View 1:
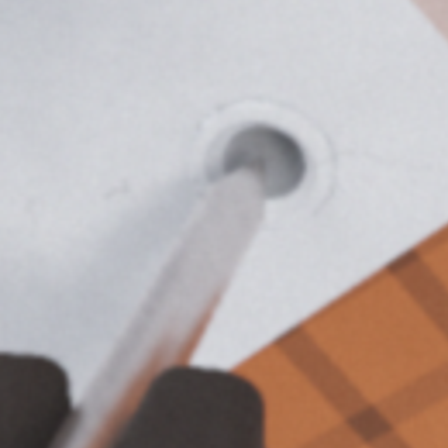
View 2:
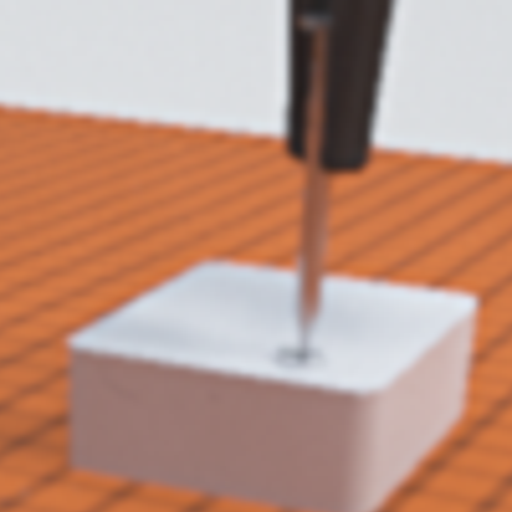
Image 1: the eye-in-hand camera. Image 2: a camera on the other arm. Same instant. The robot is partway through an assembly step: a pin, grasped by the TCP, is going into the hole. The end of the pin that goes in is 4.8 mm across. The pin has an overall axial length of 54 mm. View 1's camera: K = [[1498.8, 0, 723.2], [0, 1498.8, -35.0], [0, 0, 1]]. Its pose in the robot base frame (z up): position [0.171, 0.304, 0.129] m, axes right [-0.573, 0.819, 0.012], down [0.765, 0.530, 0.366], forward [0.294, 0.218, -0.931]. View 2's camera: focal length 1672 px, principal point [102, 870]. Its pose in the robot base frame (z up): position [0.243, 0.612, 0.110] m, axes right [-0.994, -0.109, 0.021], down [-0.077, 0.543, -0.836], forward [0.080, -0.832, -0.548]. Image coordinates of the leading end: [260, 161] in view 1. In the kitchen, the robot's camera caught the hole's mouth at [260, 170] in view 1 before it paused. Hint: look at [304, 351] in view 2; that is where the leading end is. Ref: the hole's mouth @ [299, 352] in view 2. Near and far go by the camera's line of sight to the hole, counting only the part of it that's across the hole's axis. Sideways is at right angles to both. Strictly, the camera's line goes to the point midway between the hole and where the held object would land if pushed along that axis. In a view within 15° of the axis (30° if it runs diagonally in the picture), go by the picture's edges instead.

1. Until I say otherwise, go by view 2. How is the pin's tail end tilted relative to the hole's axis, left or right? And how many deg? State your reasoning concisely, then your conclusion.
Leading end at [304, 351]
20 mm back along its center line: [313, 235]
If it were straight, that would be at [314, 235]
The difference has a component of 0.4 px left
At about 5.81 px/mm, that's 0.4 / 5.81 = 0.1 mm
Its tail end leans asin(0.1 / 20) = 0° that way
=> 0°

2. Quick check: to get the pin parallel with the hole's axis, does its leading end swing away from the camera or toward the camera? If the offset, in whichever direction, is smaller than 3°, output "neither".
neither
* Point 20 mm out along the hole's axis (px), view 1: [177, 318]
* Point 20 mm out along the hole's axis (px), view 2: [309, 236]
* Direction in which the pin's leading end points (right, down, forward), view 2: [-0.02, 0.84, 0.55]
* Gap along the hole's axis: 0.2 mm
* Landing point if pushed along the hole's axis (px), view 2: [304, 352]
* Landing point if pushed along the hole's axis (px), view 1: [260, 160]
